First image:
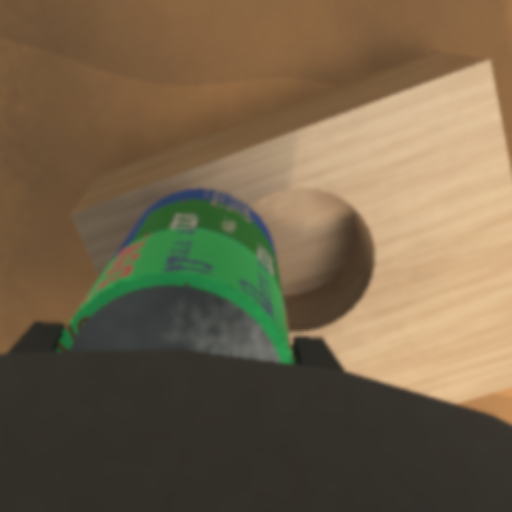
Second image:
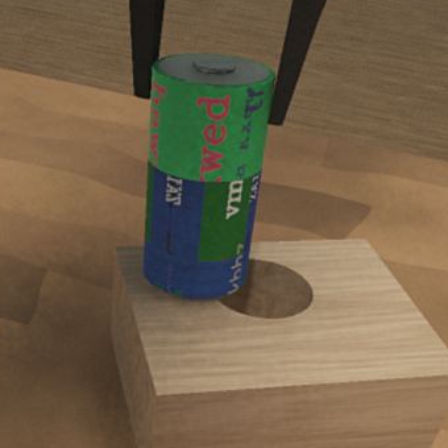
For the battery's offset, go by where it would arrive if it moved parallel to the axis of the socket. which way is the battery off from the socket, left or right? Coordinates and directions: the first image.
left
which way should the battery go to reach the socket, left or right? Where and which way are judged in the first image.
right
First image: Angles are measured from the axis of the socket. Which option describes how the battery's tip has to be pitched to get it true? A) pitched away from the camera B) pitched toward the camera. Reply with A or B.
B
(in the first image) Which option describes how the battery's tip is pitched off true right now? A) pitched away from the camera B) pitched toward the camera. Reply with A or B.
A
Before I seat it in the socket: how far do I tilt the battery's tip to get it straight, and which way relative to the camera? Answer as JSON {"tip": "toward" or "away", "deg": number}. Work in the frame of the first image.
{"tip": "toward", "deg": 4}
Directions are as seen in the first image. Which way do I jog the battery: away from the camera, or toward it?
away
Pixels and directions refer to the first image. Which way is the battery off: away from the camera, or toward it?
toward
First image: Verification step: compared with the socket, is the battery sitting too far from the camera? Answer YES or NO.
NO
